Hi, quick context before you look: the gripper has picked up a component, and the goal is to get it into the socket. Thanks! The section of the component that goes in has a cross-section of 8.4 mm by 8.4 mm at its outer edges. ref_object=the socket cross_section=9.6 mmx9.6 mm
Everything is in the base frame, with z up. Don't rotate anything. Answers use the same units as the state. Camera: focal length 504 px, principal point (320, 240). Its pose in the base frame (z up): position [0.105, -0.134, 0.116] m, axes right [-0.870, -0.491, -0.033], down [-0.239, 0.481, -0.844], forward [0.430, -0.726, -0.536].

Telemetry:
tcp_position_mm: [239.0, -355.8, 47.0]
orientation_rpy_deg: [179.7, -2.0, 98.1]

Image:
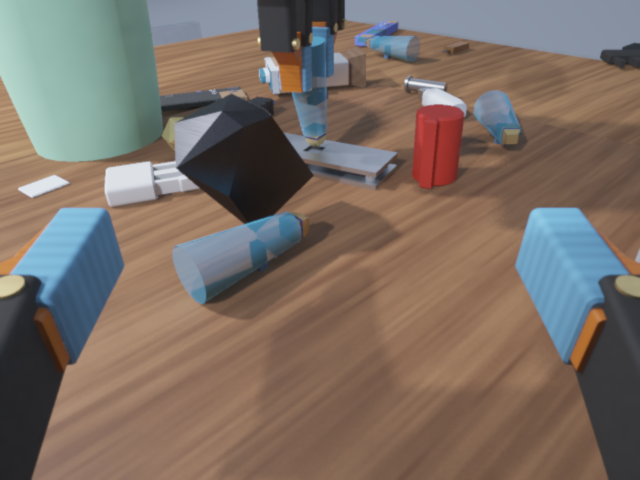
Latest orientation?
[179.7, -2.0, 98.1]
